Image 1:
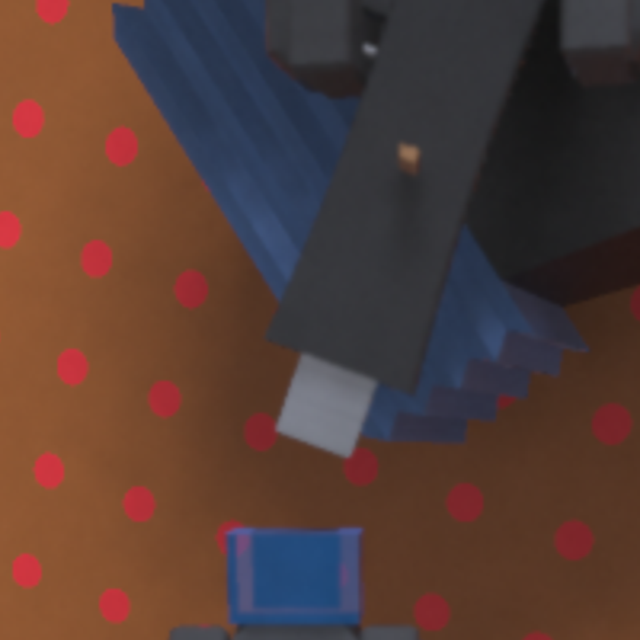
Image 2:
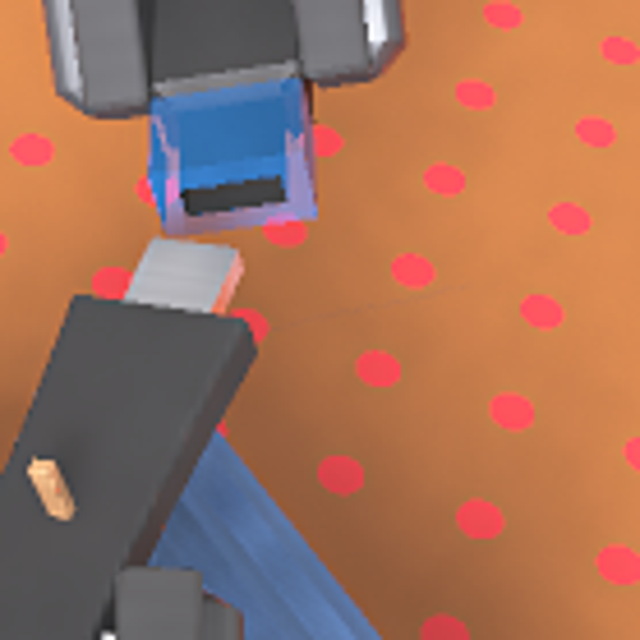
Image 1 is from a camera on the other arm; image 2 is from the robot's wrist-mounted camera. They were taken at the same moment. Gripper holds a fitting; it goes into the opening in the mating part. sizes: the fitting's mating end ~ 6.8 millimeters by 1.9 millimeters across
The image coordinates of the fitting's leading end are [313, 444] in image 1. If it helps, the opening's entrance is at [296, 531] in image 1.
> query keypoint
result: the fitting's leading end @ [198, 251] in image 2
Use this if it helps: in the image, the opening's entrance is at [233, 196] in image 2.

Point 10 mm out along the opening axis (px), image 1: [293, 418]
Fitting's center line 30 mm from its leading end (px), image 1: [432, 105]
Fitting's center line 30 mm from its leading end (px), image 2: [39, 594]
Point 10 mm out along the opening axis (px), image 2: [233, 296]
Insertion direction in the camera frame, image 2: [0.00, -0.84, 0.54]
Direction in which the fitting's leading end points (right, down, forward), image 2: [0.34, -0.83, 0.44]
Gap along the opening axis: 7.8 mm
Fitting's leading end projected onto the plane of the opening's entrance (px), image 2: [199, 173]
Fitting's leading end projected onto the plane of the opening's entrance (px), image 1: [315, 533]
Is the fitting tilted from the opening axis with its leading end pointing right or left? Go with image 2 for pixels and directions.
Right
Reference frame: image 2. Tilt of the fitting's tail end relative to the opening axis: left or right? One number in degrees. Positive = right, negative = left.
-20
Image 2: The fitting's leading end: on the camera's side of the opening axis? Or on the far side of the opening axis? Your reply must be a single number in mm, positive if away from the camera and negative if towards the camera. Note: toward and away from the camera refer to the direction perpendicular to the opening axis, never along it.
-2.3
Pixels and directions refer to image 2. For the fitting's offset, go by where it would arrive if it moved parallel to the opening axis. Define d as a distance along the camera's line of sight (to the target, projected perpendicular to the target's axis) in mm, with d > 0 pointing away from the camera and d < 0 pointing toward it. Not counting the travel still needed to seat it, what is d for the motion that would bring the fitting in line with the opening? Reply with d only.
2.3
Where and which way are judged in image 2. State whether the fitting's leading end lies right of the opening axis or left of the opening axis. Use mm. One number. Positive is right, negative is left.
-2.5
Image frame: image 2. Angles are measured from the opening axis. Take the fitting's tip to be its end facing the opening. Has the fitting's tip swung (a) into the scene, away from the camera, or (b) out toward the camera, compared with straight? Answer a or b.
b
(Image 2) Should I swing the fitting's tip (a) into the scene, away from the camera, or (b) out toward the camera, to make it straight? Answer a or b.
a
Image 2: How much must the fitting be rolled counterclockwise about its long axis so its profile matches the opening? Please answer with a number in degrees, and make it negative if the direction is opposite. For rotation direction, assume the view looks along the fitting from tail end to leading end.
-1
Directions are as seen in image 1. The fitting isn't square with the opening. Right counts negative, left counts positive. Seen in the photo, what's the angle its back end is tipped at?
-20°
